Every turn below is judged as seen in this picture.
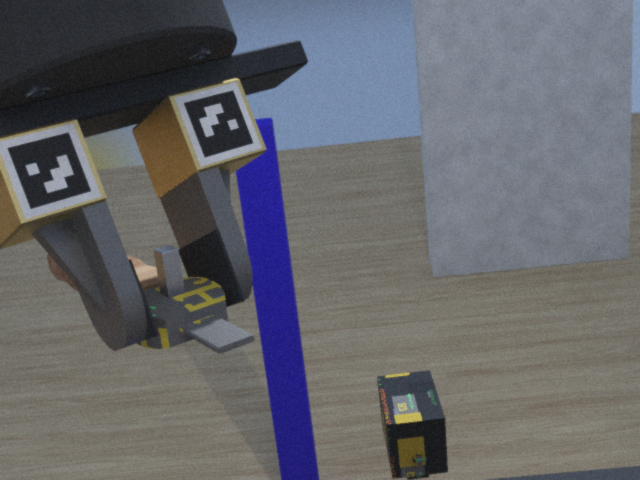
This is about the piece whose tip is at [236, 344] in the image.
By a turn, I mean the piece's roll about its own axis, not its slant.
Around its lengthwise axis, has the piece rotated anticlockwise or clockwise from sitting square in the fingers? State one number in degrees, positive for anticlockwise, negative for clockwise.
-2.7
